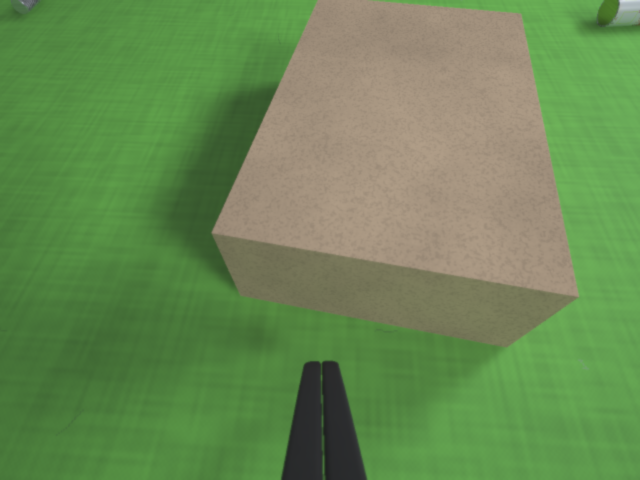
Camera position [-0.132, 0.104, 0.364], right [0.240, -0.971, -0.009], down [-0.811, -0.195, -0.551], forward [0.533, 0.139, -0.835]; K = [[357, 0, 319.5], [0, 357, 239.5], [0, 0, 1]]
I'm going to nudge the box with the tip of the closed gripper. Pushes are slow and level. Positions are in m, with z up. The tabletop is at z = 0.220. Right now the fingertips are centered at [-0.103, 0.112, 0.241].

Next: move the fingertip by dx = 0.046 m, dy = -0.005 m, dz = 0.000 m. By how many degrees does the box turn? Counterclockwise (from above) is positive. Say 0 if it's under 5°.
0

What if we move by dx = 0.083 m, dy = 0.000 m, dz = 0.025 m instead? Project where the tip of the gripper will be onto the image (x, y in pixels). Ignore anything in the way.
[370, 143]
